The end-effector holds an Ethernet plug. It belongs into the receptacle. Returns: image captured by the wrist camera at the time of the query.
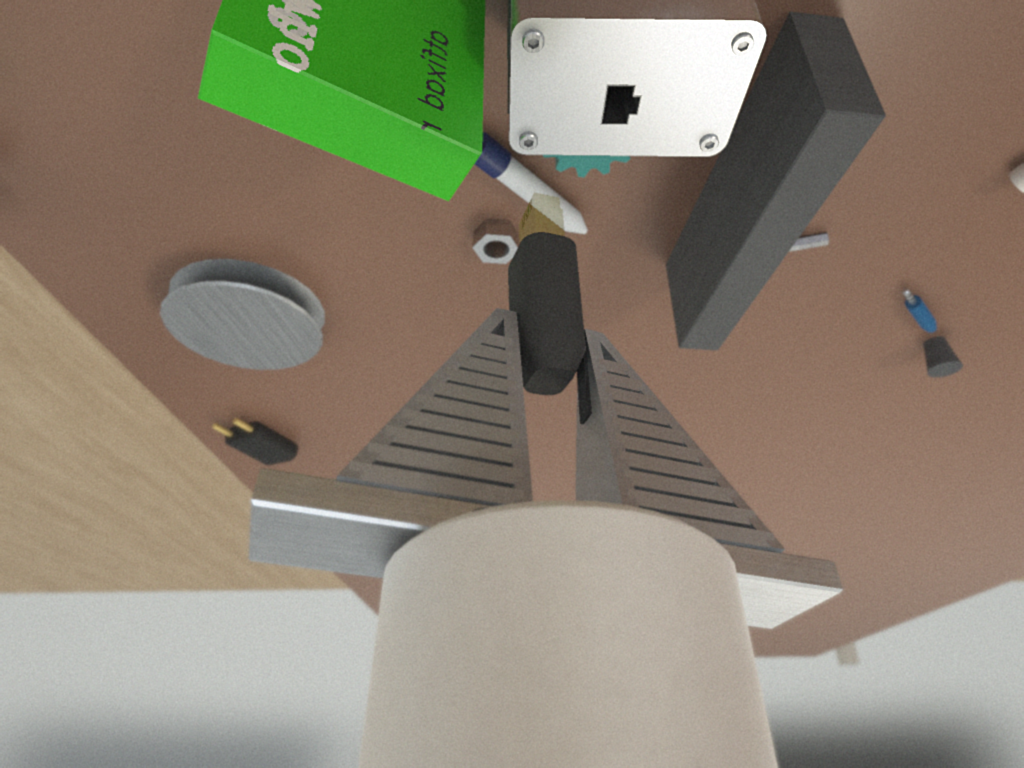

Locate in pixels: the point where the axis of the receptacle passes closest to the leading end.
(630, 205)

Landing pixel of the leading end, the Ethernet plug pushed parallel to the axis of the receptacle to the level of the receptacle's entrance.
(535, 110)

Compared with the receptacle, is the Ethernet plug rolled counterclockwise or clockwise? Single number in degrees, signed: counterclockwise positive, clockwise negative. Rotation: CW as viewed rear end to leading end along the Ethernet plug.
-17

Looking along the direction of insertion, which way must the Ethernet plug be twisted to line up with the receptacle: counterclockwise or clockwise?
counterclockwise

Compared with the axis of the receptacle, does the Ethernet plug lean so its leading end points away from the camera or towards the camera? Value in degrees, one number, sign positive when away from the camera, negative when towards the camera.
-1

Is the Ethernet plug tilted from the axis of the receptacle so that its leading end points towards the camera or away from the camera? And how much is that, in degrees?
1 degree towards

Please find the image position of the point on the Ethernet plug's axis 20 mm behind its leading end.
(542, 273)

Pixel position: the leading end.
(538, 210)

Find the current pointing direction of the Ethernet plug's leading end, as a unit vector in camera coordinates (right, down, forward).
[-0.03, -0.87, 0.49]

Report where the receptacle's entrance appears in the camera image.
(617, 105)
